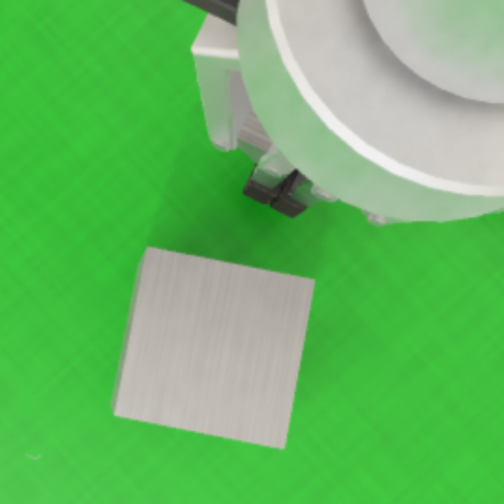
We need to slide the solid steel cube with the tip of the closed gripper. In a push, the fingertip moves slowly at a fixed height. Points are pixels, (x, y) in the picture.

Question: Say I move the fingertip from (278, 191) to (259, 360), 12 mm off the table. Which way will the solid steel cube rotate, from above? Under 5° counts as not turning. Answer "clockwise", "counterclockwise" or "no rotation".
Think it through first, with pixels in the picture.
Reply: In the picture, it goes mostly down.
The center of mass is at (203, 348).
The push's line passes right of the center of mass.
Pushing down, right of the center of mass, turns it clockwise.
Answer: clockwise
